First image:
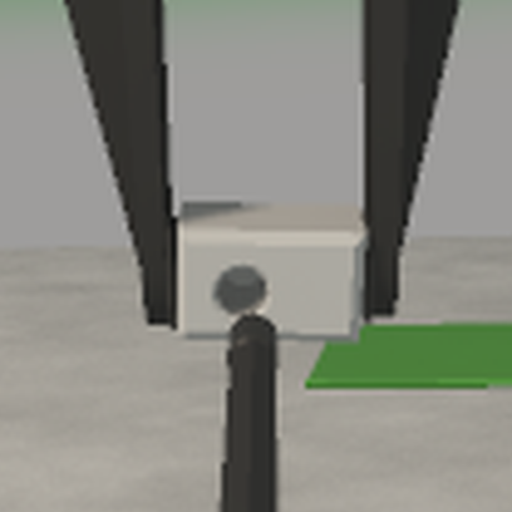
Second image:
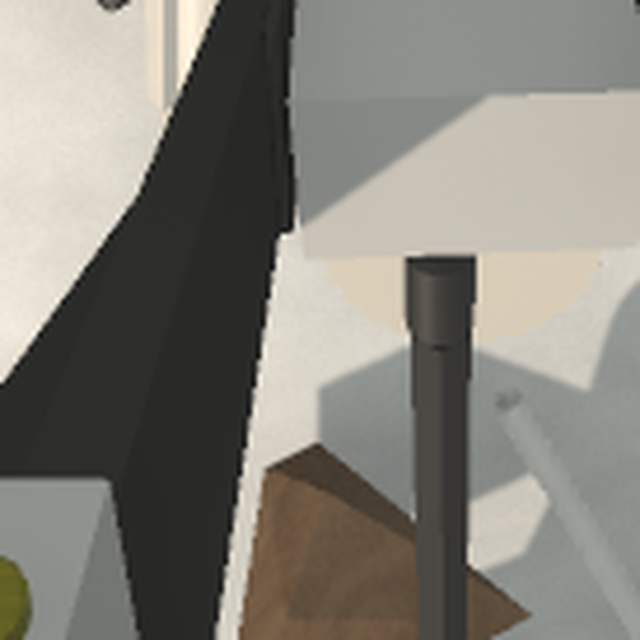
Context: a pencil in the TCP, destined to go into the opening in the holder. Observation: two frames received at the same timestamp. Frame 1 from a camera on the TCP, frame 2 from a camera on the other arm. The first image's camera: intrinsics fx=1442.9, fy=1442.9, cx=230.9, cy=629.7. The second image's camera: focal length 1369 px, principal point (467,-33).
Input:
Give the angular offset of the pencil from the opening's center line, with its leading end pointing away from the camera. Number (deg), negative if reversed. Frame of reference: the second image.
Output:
0
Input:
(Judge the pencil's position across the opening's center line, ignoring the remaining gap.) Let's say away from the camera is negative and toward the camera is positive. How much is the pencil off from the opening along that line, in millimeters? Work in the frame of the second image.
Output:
-3.7 mm
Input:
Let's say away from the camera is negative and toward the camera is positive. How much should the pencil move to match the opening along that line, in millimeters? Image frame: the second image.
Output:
+3.7 mm
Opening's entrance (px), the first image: (242,294)
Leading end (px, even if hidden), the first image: (253,335)
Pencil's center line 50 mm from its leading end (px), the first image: (250,447)
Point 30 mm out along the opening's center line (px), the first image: (239,348)
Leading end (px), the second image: (439,241)
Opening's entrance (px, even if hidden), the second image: (420,190)
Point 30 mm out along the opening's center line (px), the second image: (423,370)
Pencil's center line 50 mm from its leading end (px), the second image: (441,496)
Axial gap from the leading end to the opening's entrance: 11.9 mm
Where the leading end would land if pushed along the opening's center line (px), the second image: (439,164)
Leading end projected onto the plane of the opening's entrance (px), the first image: (253,315)
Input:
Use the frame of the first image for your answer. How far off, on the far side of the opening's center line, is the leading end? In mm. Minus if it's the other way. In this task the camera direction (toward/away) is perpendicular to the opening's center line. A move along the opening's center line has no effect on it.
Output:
3.6
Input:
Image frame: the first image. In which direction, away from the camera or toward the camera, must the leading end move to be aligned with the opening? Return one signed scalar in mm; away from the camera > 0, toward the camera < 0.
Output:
-3.6
